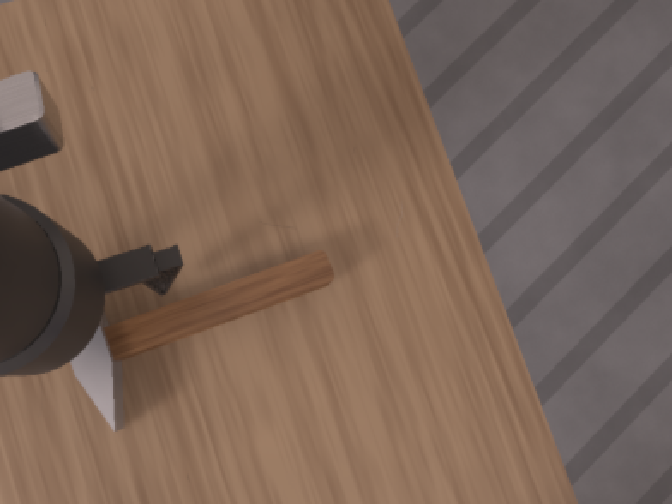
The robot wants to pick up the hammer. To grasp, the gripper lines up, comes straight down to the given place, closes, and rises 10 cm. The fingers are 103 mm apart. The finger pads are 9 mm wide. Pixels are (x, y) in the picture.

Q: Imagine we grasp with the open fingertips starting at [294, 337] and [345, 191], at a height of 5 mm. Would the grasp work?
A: No
